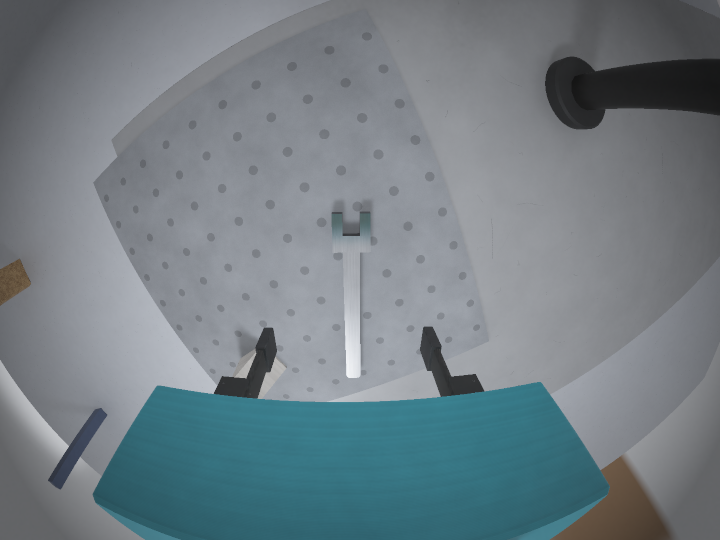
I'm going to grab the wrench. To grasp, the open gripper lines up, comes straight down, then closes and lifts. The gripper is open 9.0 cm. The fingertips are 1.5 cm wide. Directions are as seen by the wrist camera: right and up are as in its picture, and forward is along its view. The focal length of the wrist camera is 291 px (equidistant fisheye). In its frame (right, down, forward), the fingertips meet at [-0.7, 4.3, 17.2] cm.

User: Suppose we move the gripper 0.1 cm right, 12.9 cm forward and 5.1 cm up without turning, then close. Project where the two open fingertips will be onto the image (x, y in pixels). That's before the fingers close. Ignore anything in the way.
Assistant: [310, 262] and [396, 262]

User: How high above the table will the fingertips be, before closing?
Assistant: 0.5 cm

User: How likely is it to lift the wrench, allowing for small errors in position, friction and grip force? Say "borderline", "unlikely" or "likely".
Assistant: likely

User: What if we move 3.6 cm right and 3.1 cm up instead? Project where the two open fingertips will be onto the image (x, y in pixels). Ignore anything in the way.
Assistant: [332, 290] and [476, 288]

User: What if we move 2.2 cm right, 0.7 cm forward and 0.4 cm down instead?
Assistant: [312, 345] and [451, 341]

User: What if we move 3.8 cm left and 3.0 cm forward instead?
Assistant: [238, 327] and [359, 329]

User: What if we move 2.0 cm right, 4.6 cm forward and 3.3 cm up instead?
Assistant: [317, 283] and [435, 282]

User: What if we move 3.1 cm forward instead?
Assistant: [287, 329] and [412, 328]

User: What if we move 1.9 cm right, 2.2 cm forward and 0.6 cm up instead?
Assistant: [311, 324] and [442, 322]

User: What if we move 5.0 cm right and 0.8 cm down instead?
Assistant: [356, 355] and [492, 347]

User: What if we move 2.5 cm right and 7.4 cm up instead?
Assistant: [314, 218] and [459, 220]
